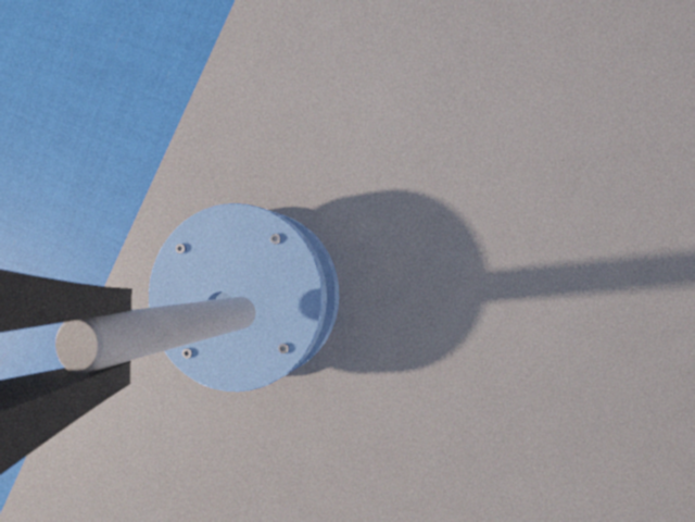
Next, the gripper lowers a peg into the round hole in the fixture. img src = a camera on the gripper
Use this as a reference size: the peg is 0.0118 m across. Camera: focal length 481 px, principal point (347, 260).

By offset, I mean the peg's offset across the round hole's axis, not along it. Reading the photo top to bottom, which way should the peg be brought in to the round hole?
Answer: Toward the top

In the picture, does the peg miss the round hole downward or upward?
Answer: It misses downward in the picture.

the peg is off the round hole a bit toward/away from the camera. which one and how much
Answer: toward, 13.5 mm

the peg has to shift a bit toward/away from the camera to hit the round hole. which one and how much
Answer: away, 13.5 mm

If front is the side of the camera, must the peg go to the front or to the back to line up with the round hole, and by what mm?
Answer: To the back, 13.5 mm.
